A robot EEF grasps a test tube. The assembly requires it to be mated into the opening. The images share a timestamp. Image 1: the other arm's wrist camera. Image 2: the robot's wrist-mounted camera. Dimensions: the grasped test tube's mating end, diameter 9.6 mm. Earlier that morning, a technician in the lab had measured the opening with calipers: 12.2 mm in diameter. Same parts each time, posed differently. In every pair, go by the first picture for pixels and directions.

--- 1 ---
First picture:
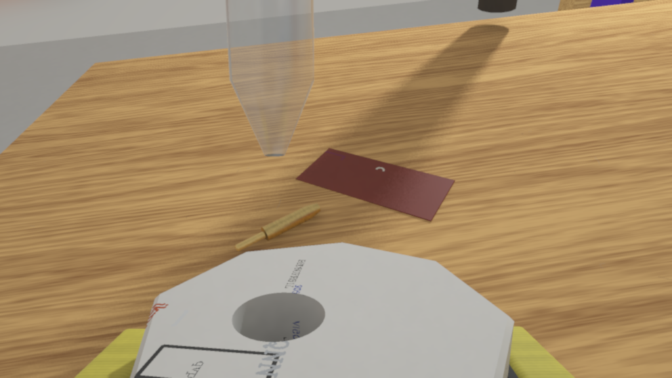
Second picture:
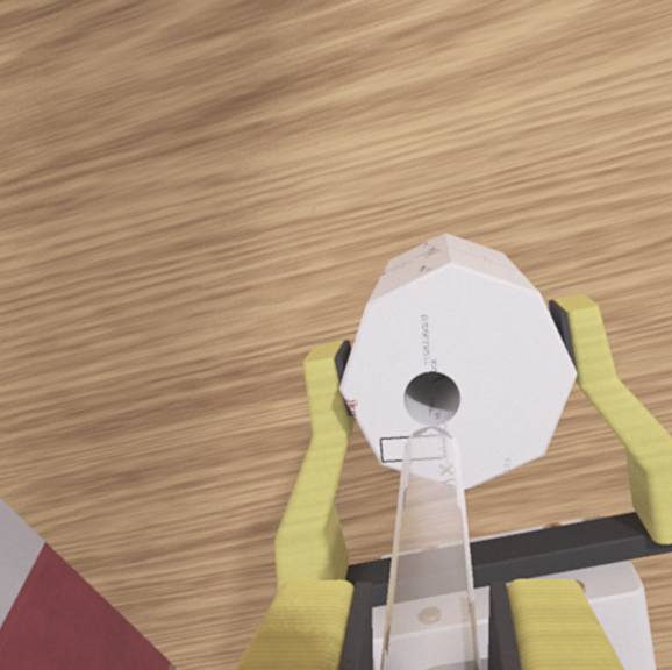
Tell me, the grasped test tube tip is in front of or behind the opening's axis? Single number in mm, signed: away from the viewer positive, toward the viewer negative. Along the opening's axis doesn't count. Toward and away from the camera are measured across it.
0.0
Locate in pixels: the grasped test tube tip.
[274, 155]
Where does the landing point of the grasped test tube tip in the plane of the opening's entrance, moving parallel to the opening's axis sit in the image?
[279, 314]
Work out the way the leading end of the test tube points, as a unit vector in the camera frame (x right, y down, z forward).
[-0.01, 0.97, 0.22]

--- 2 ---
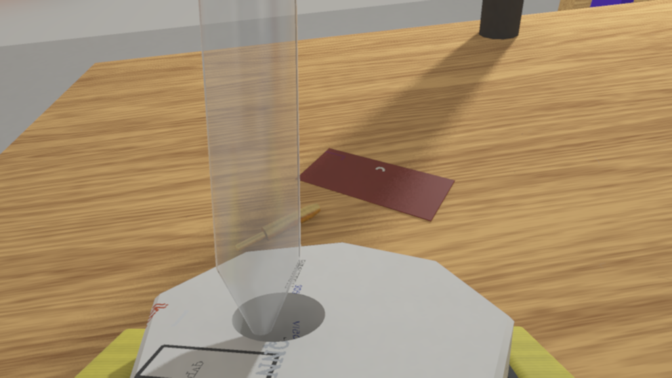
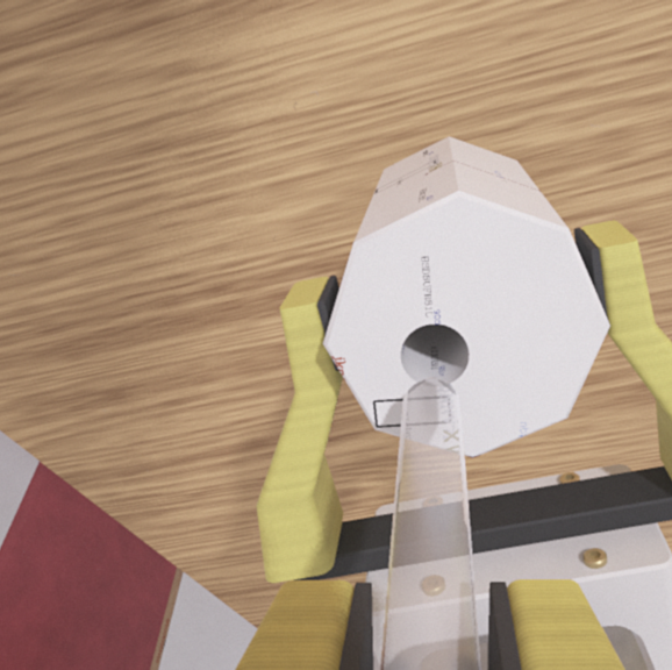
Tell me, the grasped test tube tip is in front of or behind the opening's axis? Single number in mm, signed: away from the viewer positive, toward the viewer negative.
-4.4
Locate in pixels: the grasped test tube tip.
[261, 329]
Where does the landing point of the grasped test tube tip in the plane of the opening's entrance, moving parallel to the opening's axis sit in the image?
[262, 334]
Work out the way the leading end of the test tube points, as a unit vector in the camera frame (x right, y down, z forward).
[-0.01, 0.97, 0.22]

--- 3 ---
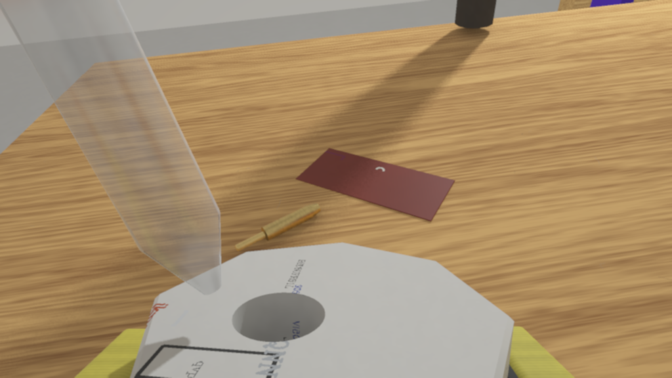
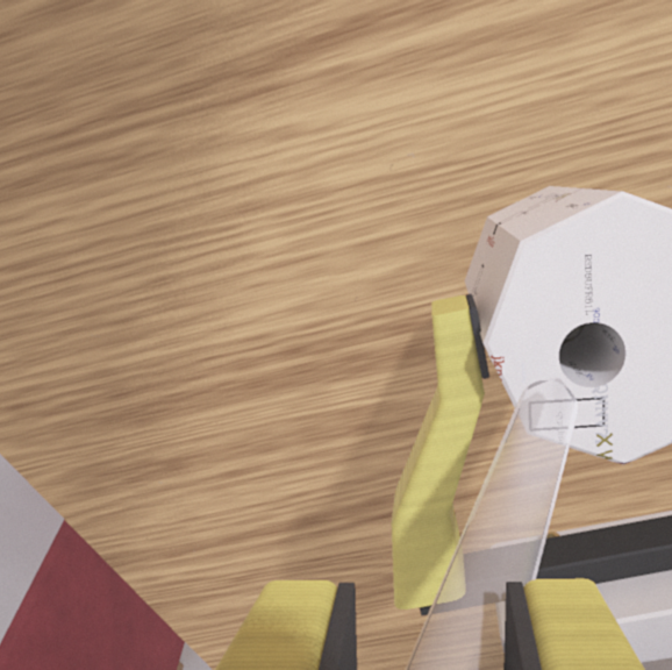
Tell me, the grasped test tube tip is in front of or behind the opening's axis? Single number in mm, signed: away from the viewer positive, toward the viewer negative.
-0.6
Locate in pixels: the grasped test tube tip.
[212, 288]
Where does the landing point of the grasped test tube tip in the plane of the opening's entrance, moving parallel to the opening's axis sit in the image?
[214, 324]
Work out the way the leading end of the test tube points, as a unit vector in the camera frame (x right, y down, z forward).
[0.32, 0.89, 0.33]

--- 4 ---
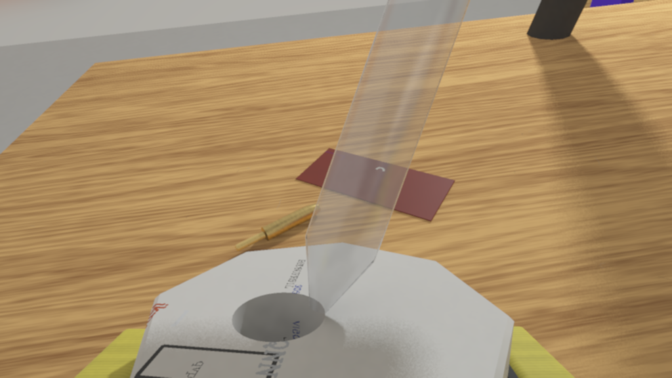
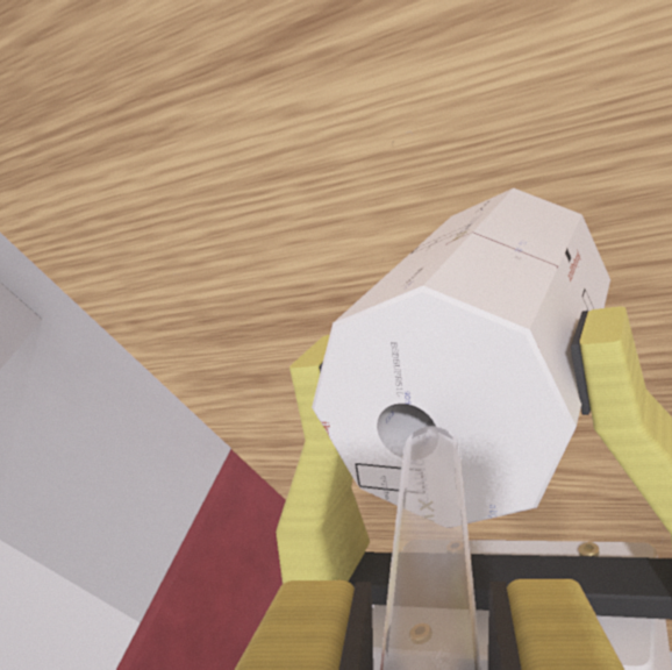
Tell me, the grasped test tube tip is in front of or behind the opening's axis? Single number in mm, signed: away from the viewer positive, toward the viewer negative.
-0.7
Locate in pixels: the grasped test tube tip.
[318, 308]
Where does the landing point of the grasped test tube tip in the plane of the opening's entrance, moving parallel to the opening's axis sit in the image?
[318, 315]
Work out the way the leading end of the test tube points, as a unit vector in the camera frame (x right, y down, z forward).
[-0.33, 0.94, 0.07]

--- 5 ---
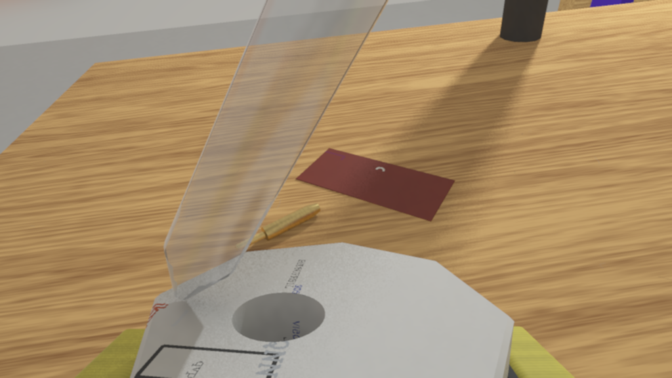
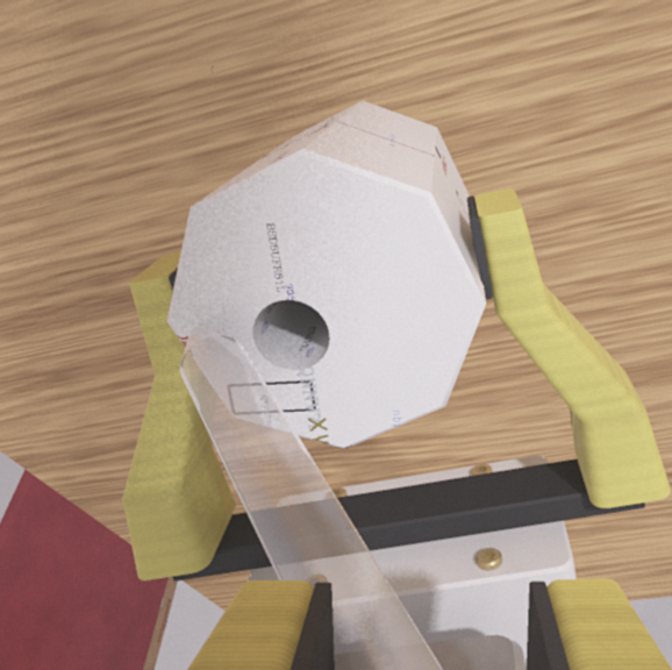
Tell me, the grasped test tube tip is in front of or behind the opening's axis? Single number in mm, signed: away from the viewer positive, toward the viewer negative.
7.2
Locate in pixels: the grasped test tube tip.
[182, 292]
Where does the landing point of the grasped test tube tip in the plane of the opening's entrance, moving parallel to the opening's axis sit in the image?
[183, 301]
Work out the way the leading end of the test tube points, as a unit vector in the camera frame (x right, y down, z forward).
[-0.49, 0.74, 0.47]
